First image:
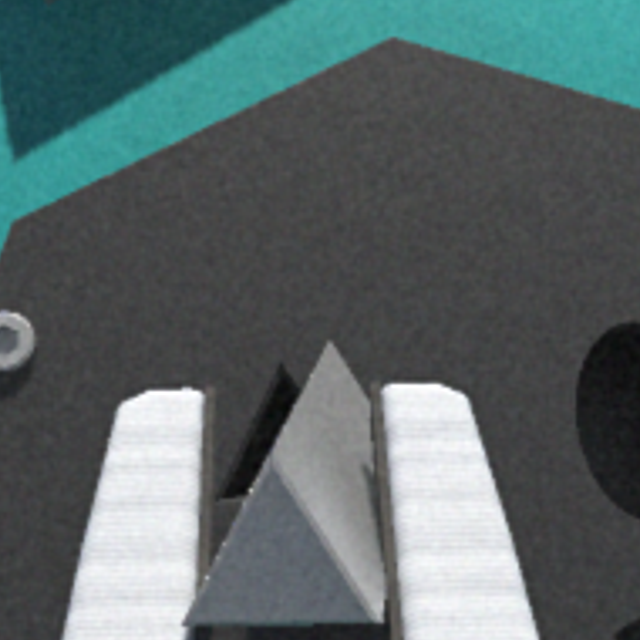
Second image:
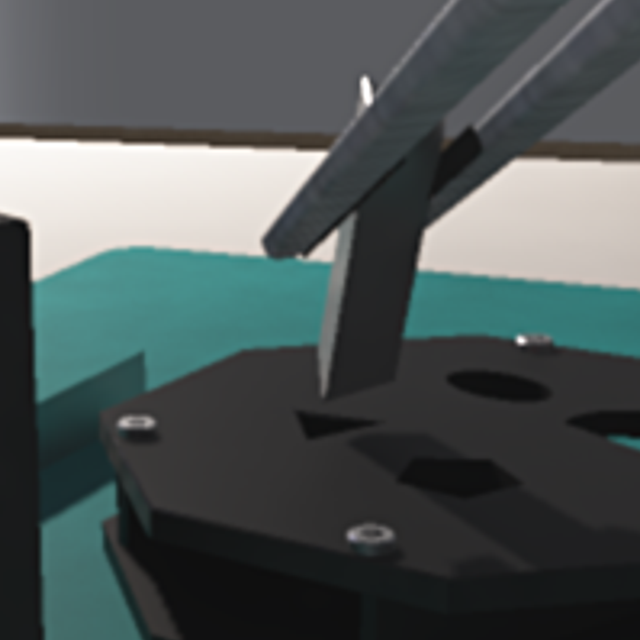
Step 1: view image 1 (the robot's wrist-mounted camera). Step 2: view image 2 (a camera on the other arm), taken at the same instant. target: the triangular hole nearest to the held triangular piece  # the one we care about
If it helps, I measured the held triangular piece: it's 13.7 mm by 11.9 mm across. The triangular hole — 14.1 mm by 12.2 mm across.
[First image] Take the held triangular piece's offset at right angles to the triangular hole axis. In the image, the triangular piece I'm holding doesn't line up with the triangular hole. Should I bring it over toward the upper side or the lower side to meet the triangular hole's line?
lower

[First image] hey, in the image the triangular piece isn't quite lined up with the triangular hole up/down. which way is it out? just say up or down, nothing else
up

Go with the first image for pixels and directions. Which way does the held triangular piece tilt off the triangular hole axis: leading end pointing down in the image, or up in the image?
up

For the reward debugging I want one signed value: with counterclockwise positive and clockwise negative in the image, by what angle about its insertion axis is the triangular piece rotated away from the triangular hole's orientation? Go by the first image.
-4°

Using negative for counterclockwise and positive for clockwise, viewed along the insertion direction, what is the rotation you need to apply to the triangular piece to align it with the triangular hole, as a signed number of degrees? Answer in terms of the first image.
-4°

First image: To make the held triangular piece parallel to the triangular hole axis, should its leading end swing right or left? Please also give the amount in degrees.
left, 6°

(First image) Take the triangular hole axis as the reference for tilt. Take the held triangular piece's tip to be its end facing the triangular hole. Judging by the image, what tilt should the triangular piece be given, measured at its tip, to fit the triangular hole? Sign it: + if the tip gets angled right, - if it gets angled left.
-6°
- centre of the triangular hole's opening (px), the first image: (288, 451)
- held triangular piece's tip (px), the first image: (333, 419)
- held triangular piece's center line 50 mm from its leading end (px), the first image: (278, 564)
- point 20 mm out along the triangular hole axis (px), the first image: (287, 414)
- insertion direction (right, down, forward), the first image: [-0.01, 0.27, 0.96]
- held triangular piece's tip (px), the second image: (345, 379)
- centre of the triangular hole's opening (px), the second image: (328, 424)
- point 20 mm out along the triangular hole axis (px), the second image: (330, 302)
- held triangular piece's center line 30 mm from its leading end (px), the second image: (372, 223)
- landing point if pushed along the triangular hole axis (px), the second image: (344, 416)
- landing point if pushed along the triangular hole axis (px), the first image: (332, 430)

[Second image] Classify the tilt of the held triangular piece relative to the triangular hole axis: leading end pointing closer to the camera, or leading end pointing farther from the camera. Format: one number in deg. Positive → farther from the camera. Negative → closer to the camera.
21

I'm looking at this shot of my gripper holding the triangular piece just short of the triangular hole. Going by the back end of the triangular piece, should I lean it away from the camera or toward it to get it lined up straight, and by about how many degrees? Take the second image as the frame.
Away from the camera, 21°
